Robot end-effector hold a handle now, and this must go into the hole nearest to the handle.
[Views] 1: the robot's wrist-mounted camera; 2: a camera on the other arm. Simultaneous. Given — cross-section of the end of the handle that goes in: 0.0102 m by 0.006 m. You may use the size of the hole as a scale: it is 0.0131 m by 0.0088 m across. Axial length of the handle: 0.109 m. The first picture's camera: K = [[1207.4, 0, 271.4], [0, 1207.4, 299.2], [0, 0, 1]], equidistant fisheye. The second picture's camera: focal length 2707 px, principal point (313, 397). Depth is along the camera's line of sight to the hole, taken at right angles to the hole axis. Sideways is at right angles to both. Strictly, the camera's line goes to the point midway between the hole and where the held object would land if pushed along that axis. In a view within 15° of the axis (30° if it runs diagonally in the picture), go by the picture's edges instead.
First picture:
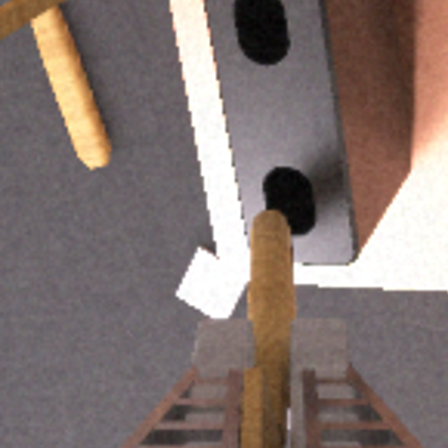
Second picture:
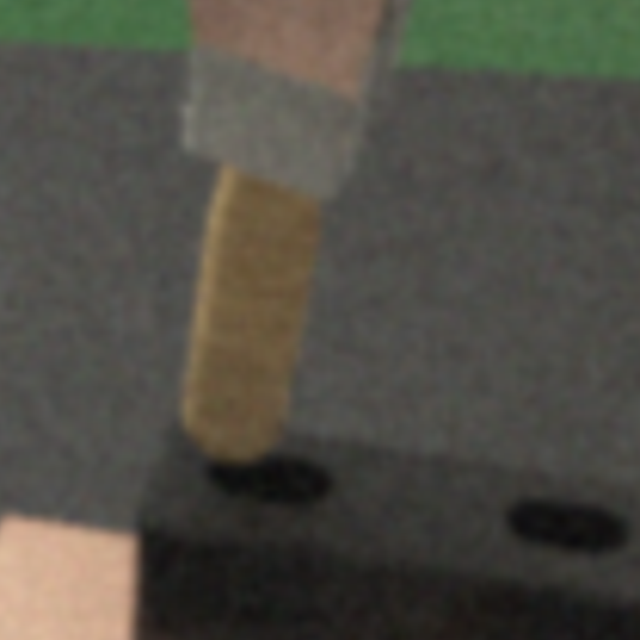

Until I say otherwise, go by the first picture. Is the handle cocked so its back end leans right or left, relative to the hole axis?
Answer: right

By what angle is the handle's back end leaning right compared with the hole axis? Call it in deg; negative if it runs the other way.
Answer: 12

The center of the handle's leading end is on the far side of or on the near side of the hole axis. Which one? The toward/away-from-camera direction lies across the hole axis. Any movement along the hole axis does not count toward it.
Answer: far side

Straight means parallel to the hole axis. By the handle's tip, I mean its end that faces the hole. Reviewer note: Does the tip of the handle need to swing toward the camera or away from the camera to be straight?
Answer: The tip needs to swing 19° toward the camera.

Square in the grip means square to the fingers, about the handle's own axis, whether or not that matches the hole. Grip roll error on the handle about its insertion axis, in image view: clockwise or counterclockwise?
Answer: counterclockwise

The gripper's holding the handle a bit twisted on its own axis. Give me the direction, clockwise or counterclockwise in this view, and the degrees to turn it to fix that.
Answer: Clockwise, 13°
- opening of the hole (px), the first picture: (289, 202)
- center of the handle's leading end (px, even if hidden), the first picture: (272, 230)
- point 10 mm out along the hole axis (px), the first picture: (268, 229)
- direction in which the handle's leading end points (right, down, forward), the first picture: [0.00, -0.38, 0.92]
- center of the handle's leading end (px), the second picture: (230, 443)
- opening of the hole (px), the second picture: (270, 477)
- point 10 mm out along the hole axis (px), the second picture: (277, 395)
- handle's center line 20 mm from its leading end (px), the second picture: (248, 330)
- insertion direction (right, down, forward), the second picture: [-0.07, 0.83, 0.55]
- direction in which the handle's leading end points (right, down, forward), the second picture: [-0.11, 0.56, 0.82]
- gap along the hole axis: 0.1 cm
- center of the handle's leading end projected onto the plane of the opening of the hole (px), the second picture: (229, 450)
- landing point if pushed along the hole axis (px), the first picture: (274, 228)

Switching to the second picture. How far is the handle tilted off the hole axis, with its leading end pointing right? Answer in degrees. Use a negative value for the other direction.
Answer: -3

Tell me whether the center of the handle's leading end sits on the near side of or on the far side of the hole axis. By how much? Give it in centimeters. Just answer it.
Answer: 0.4 cm to the far side

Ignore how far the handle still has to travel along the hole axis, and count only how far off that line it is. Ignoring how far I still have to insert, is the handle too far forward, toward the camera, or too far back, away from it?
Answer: It's too far back.
